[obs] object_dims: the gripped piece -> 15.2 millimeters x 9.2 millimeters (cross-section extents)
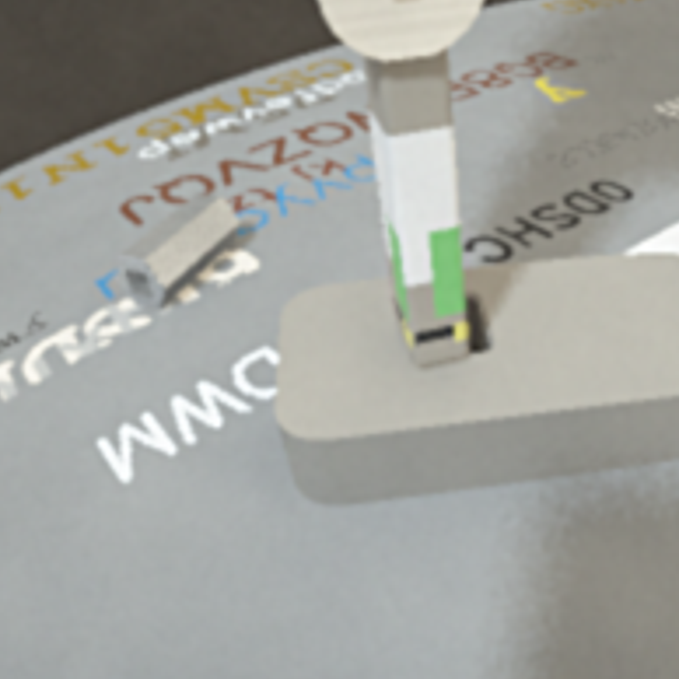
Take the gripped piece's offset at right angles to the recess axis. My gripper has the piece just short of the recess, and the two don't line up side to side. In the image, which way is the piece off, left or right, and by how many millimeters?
Left, 4.1 mm

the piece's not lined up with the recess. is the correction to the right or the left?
to the right

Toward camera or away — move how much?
4.4 mm away from the camera.

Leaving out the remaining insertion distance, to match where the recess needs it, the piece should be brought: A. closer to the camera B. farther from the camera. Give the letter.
B

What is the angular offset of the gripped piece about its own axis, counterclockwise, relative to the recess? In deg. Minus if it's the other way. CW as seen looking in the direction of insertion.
8

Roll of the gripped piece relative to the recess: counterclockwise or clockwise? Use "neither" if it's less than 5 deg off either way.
Counterclockwise

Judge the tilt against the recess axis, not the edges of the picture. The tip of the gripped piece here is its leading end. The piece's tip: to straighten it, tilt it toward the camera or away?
Away, by 2°.

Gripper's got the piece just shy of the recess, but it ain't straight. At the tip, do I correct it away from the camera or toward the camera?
Away

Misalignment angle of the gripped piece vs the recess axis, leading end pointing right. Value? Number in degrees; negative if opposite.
1
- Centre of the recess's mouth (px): x=454, y=323
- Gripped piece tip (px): x=430, y=334
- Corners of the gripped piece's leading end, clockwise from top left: x=393, y=315, x=445, y=304, x=470, y=354, x=413, y=366
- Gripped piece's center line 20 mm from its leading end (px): x=419, y=226
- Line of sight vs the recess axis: 53 deg
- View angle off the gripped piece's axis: 55 deg
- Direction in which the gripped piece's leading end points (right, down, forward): [0.04, 0.73, 0.68]
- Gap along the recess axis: 1.4 mm
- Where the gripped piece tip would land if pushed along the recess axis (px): x=430, y=340
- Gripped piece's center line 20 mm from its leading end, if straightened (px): x=422, y=228
